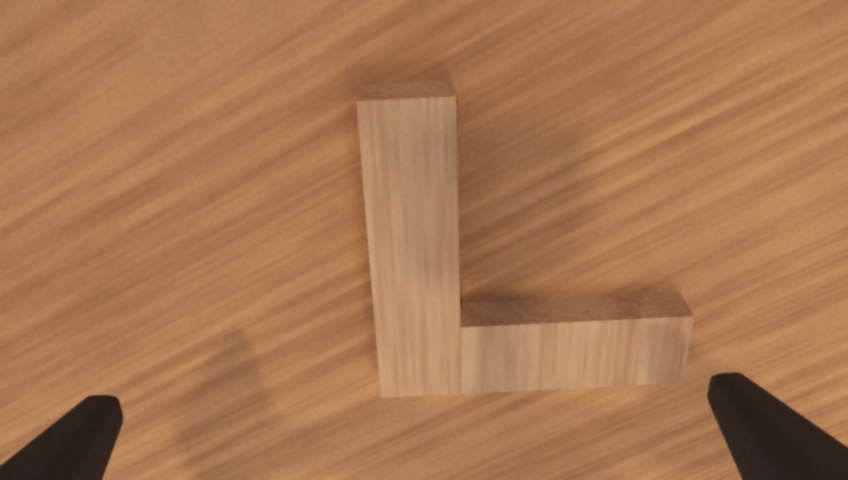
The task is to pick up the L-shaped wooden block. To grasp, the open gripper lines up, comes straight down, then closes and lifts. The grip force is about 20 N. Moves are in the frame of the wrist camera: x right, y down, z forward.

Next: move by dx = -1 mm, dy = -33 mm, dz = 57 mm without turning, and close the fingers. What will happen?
It's held firmly, and lifts cleanly.
